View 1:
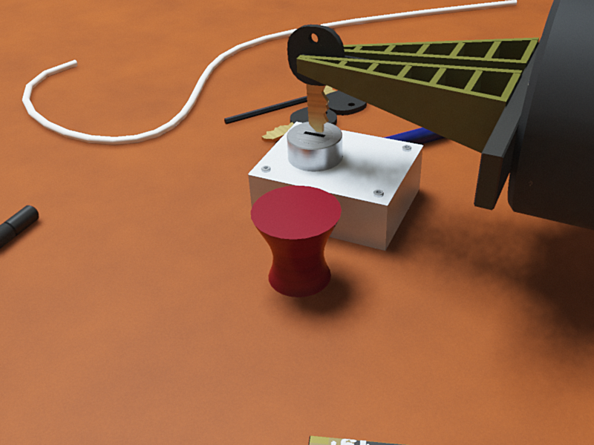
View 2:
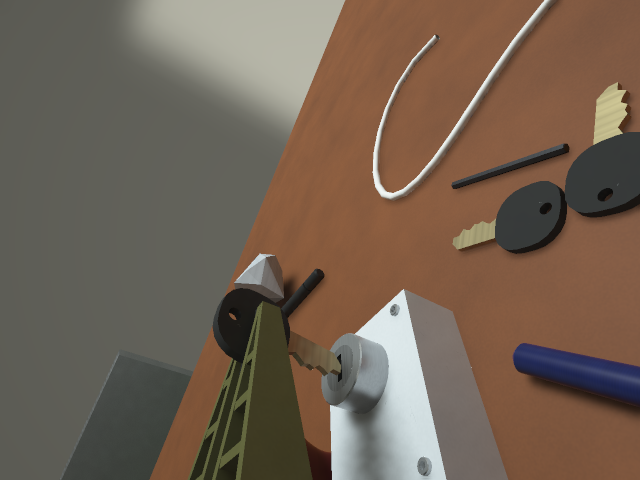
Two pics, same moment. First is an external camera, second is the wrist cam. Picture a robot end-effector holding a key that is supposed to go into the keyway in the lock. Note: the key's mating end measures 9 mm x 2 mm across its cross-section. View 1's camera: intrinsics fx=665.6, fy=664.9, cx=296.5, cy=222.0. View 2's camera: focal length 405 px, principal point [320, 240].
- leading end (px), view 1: [320, 131]
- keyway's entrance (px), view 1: [314, 134]
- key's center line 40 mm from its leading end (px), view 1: [314, 34]
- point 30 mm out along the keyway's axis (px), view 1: [312, 66]
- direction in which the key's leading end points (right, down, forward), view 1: [0.07, 0.86, 0.51]
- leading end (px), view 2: [338, 370]
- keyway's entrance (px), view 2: [339, 367]
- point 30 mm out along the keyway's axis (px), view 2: [255, 338]
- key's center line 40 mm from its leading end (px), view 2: [228, 314]
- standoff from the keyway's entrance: 1 mm
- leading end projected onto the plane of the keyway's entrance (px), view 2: [342, 371]
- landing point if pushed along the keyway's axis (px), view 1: [320, 133]
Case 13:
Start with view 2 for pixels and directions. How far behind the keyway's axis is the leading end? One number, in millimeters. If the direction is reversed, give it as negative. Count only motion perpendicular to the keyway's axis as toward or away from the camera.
-2
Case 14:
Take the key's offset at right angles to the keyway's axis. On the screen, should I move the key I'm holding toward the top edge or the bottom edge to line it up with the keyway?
top
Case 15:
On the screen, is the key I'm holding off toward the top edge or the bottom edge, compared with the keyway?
bottom
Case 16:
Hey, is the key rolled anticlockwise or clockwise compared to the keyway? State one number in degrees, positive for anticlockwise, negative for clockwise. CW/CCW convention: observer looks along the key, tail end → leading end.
-1
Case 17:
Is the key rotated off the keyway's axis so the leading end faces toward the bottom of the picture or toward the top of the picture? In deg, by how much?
down, 6°
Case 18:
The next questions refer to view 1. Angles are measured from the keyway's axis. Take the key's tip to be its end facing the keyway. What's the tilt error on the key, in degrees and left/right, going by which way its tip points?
2° right
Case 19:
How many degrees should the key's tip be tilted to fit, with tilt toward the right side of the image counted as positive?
-2°
